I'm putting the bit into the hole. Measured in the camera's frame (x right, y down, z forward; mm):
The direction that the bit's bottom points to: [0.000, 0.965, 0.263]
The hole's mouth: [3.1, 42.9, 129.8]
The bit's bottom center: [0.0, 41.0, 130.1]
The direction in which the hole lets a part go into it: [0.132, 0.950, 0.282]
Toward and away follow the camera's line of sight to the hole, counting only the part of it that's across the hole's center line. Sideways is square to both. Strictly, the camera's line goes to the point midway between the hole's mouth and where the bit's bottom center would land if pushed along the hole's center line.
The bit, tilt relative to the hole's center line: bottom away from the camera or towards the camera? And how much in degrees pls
1° towards
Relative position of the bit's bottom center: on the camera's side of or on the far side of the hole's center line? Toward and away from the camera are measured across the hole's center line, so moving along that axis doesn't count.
Far side
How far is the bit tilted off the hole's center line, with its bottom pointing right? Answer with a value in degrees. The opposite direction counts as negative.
-8
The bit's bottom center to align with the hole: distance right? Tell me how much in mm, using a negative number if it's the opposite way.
2.8
